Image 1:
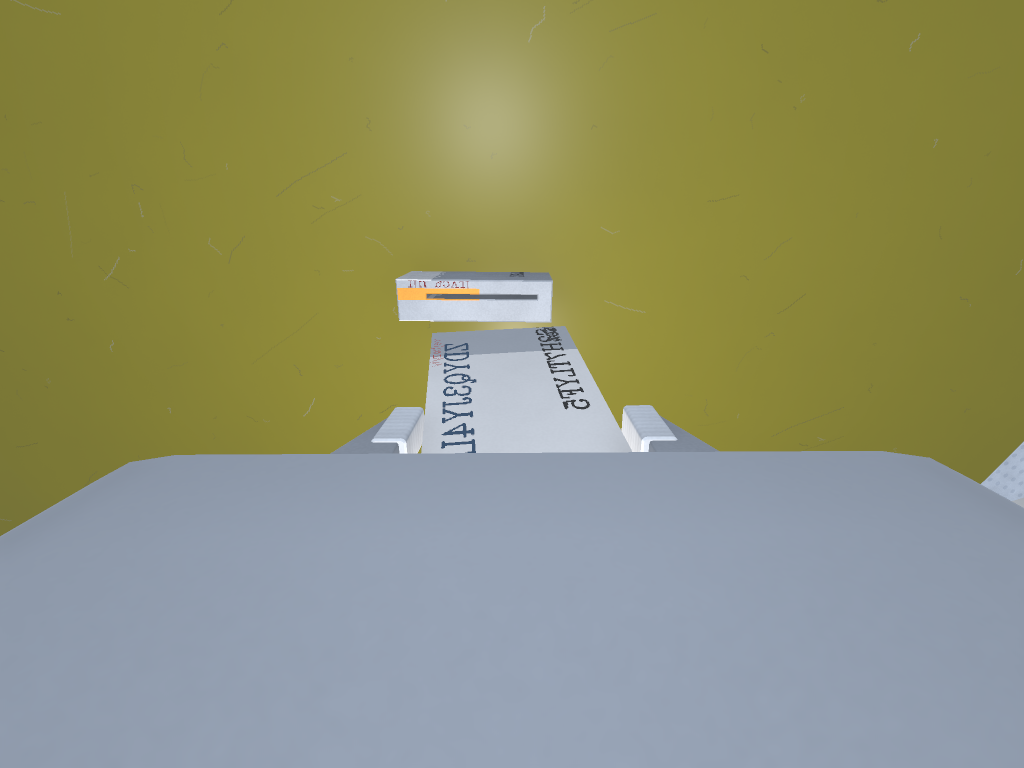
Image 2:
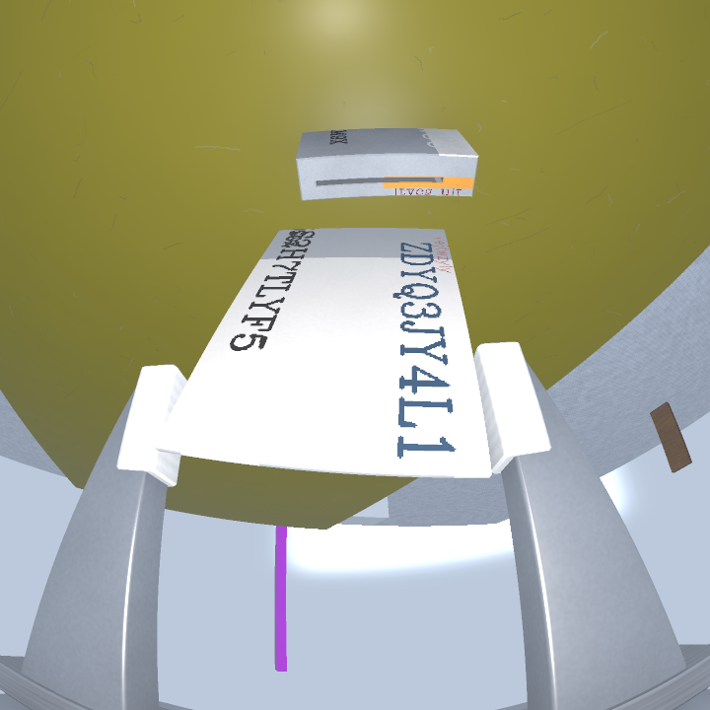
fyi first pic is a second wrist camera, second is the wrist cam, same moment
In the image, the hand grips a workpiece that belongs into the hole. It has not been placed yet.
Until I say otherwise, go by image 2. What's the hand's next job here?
Swing the workpiece's back end 6° to the right and 11° further from the camera, pivoting on its tip. Shift the workpiece 10.2 mm to the right and 7.0 mm further from the camera. Then slide it straight in.
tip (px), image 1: (499, 330)
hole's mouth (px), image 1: (481, 296)
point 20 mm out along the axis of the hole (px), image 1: (478, 304)
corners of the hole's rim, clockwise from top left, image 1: (426, 293), (537, 295), (537, 299), (426, 298)
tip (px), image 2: (360, 228)
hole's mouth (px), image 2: (380, 180)
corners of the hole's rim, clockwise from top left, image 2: (316, 181), (443, 178), (442, 182), (316, 186)
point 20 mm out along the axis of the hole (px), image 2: (385, 202)
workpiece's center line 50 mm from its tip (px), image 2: (338, 320)
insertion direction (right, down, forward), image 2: [-0.04, -0.79, 0.61]
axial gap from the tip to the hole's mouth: 47.2 mm
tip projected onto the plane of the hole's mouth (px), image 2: (354, 169)
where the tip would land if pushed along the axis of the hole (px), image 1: (503, 308)
